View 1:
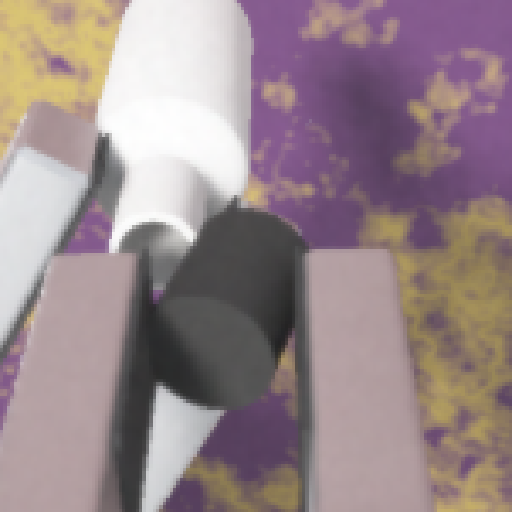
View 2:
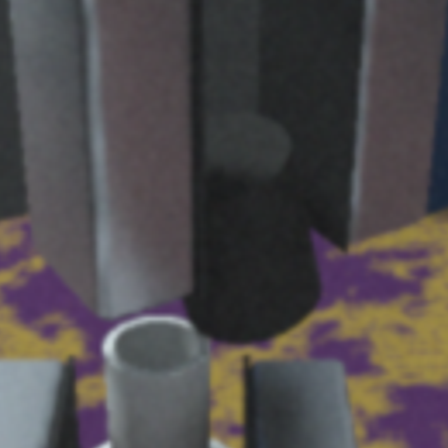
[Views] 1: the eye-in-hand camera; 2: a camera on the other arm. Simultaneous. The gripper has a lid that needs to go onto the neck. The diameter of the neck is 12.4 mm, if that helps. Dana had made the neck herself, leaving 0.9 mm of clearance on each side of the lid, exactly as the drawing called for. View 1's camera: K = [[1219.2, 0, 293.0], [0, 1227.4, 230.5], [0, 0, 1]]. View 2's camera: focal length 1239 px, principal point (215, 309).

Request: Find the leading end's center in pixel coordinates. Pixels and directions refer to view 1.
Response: (253, 261)
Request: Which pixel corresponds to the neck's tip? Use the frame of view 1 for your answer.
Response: (155, 253)
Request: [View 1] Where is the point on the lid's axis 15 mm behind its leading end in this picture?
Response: (221, 326)
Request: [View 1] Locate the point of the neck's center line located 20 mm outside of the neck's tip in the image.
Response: (142, 342)
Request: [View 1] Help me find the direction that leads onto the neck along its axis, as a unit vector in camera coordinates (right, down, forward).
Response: [-0.02, -0.52, 0.85]
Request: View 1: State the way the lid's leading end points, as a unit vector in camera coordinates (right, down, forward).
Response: [0.24, -0.51, 0.83]
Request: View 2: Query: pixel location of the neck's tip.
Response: (156, 344)
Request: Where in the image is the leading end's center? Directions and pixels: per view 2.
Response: (254, 297)
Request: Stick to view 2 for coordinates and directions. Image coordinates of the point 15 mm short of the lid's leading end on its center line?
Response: (227, 199)
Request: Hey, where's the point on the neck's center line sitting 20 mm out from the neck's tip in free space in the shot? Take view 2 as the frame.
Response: (152, 192)
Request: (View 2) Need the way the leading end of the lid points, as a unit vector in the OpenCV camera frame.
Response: [0.22, 0.73, 0.64]
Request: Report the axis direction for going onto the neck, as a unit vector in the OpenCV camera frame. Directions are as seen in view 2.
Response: [0.00, 0.84, 0.55]
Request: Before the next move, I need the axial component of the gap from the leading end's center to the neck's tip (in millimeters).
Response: 2.2
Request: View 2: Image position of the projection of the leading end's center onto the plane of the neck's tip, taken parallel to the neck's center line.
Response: (253, 313)
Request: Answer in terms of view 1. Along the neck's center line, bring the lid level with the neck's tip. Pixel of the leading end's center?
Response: (253, 252)
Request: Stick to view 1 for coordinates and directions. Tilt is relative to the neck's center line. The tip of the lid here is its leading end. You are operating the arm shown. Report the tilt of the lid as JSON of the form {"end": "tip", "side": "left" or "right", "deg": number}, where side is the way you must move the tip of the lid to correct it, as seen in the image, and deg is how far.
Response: {"end": "tip", "side": "left", "deg": 15}
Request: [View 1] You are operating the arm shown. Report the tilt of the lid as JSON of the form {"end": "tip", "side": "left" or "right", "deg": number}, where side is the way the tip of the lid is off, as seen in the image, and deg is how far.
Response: {"end": "tip", "side": "right", "deg": 15}
